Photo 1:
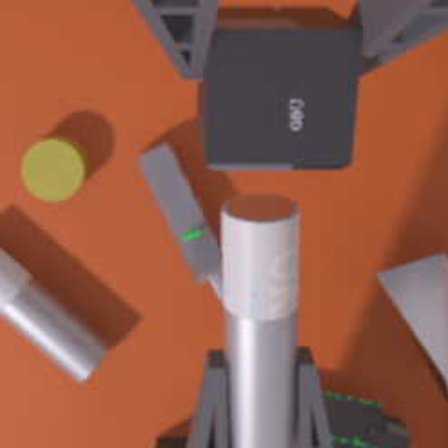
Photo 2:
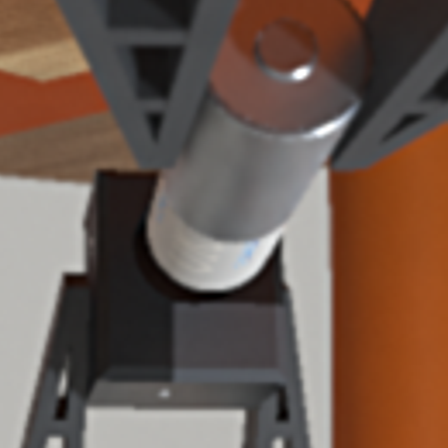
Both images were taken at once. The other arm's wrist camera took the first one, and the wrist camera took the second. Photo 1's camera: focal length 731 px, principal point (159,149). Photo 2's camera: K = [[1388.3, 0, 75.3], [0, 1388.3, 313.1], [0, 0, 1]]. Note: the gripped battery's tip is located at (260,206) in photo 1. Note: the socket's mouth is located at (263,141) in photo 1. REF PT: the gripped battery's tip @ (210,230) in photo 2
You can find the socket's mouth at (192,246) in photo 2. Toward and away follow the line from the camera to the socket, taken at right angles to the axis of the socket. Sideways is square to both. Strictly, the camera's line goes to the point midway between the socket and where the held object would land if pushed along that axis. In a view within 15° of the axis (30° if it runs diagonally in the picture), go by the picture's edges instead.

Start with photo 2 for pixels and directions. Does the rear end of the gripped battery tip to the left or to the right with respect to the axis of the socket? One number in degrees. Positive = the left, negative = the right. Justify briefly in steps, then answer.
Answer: Leading end at (210,230)
50 mm back along its center line: (262,106)
If it were straight, that would be at (280,107)
The difference has a component of 16.5 px to the left
At about 8.92 px/mm, that's 16.5 / 8.92 = 1.8 mm
Its rear end leans asin(1.8 / 50) = 2° that way, so its leading end points to the right
Final answer: +2

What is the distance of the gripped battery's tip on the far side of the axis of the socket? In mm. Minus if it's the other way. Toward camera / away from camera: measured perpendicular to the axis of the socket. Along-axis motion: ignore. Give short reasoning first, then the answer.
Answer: Photo 2: leading end at (210,230), socket at (192,246)
Photo 1: leading end at (260,206), socket at (263,141)
Let g be the gap along the axis, d the offset away from photo 2's camera, and s the offset to the right in photo 2
s ≈ 1.2 mm
In photo 2 it looks 3.2 mm out along the axis: 0.3 g + 0.95 d - 0.01 s = 3.2
In photo 1 it looks 15.4 mm out along the axis: 0.95 g - 0.23 d + 0.18 s = 15.4
Solving: g = 15.6 mm, d = -1.5 mm
Final answer: -1.5
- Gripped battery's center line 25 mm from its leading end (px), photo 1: (260,300)
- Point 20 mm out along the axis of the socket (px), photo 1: (259,220)
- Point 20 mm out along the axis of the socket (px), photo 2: (212,209)
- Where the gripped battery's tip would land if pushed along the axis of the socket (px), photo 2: (194,257)
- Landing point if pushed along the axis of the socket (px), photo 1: (263,144)

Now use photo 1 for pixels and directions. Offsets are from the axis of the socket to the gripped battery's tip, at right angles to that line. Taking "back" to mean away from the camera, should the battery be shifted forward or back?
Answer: back
